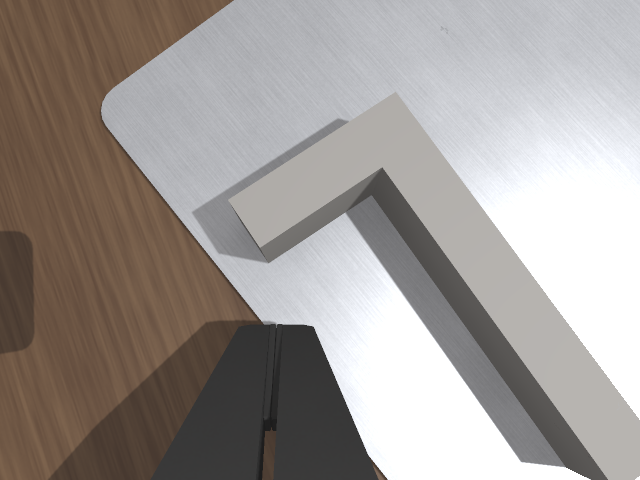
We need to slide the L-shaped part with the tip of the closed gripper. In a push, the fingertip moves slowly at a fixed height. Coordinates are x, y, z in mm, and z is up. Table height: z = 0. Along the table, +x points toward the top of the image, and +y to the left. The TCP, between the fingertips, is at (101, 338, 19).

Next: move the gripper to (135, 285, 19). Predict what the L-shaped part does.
It slides, and turns clockwise by about 10° (seen from above).
